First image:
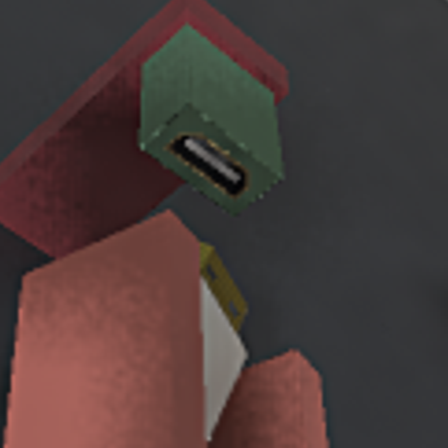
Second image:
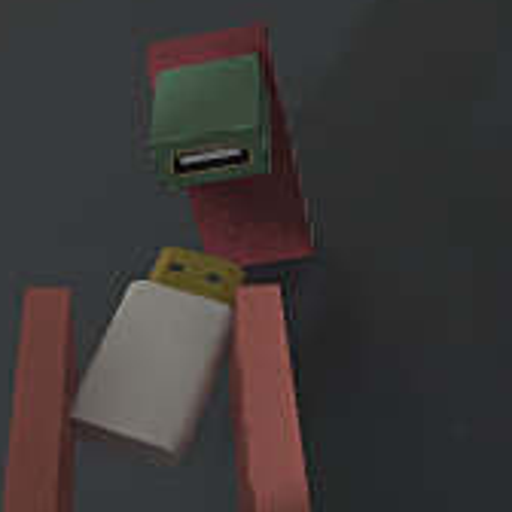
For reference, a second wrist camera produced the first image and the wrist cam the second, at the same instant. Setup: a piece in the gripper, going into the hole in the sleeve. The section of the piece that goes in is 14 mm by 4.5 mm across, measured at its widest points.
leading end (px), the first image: [217, 280]
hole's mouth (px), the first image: [212, 163]
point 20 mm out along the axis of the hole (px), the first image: [216, 244]
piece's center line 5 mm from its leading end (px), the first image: [206, 299]
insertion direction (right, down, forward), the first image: [-0.02, -0.54, 0.84]
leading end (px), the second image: [204, 261]
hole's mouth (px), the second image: [210, 158]
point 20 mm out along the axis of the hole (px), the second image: [206, 229]
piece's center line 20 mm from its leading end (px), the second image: [158, 361]
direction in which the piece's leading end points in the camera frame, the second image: [0.36, -0.68, 0.64]
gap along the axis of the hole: 28 mm
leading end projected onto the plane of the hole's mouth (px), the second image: [209, 158]
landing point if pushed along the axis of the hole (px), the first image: [211, 163]
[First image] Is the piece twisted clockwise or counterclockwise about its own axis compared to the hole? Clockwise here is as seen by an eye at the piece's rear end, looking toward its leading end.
clockwise
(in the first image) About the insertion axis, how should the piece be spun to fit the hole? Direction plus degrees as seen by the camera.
CCW 15°
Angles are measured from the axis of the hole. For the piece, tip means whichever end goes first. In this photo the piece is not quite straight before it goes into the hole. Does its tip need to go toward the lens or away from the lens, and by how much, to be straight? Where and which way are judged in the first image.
Toward the lens, 10°
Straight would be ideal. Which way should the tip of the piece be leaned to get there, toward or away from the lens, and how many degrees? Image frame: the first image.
Toward the lens, 10°
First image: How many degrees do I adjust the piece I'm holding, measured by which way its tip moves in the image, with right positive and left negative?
-17°
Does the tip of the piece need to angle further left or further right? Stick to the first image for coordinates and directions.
Further left
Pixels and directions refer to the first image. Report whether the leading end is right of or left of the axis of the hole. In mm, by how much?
0 mm
